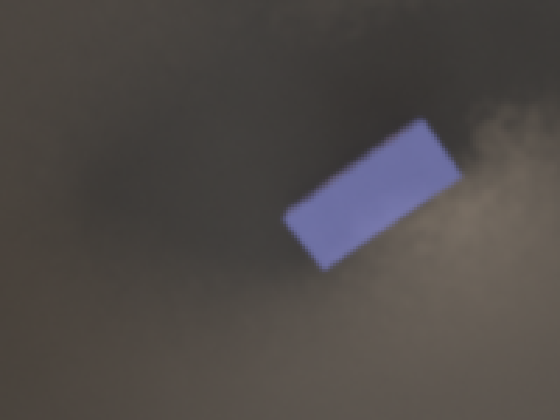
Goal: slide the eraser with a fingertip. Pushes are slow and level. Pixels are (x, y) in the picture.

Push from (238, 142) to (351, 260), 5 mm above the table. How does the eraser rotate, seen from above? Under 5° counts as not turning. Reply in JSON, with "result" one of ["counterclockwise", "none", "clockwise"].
{"result": "counterclockwise"}
